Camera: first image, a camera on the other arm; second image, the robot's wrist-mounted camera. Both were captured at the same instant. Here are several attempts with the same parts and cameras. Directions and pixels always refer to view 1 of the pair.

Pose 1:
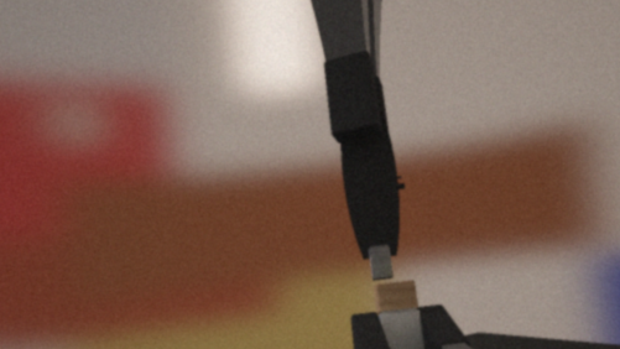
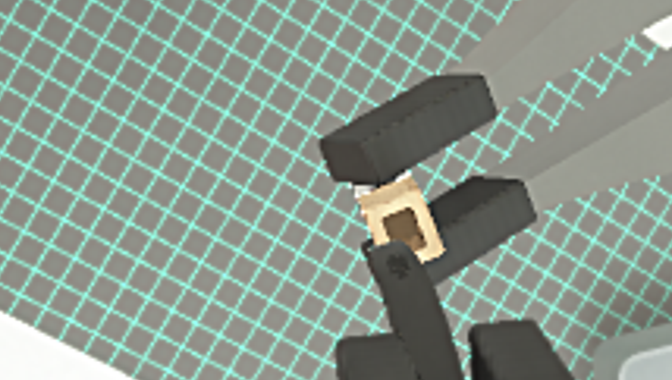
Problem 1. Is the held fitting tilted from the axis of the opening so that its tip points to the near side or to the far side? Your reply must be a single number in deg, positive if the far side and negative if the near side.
-0.6
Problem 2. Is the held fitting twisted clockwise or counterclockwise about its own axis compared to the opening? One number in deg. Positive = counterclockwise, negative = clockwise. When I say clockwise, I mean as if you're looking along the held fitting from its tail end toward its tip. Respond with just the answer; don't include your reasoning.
-5.9
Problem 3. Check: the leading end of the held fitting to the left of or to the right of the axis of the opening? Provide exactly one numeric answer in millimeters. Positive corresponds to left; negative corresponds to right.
3.0
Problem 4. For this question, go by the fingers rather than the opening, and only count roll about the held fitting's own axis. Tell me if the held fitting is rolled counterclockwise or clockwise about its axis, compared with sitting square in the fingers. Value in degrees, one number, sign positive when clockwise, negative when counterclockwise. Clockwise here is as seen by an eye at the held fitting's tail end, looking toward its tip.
-11.3

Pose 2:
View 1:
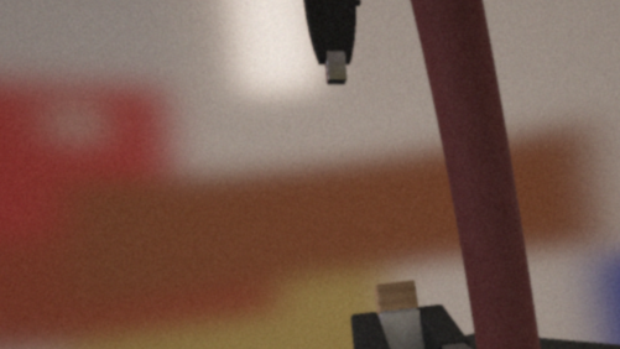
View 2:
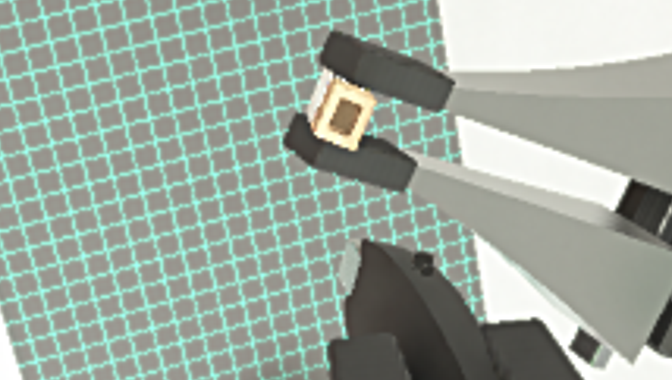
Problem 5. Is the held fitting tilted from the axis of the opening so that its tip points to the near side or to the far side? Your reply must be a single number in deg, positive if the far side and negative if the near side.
5.7
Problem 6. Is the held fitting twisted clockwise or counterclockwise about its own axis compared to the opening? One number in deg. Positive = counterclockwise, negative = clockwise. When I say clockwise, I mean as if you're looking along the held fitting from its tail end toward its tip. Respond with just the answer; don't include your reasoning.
8.5
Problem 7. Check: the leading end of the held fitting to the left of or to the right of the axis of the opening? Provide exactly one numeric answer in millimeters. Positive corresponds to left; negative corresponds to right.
9.3

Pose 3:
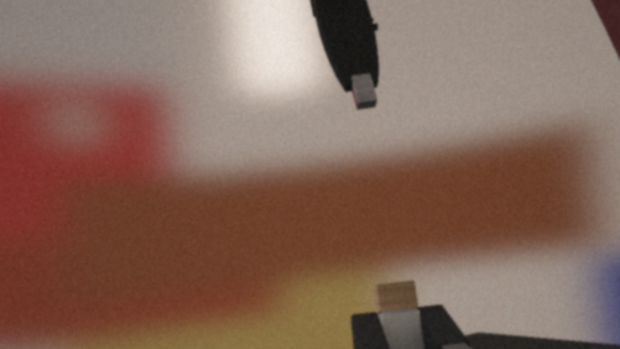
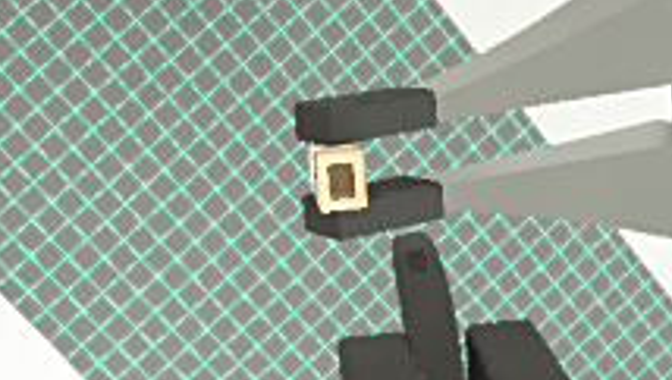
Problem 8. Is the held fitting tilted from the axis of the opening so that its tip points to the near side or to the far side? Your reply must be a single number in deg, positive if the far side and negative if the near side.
-3.2
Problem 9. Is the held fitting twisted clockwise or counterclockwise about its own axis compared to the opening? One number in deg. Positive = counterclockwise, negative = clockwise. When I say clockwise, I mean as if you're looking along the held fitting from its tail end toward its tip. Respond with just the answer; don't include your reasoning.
5.1
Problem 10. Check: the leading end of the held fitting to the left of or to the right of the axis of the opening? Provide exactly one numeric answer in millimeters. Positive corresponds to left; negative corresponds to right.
0.4
